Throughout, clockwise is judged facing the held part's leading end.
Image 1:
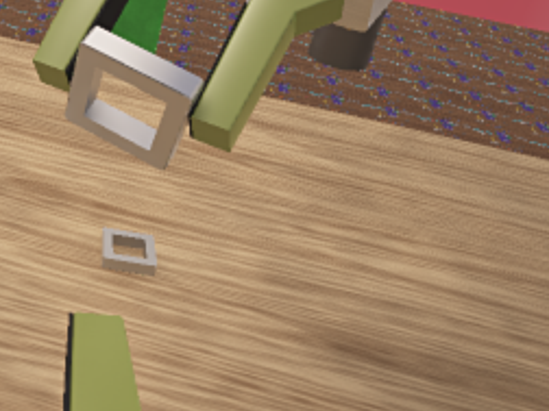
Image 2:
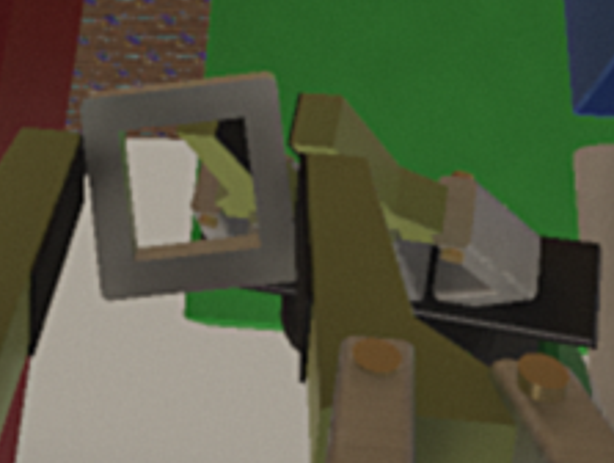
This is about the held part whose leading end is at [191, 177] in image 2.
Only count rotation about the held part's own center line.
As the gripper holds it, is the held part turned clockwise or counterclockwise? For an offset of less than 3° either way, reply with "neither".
Clockwise

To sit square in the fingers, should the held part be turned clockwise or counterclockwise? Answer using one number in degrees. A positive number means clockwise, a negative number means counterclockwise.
-11.1
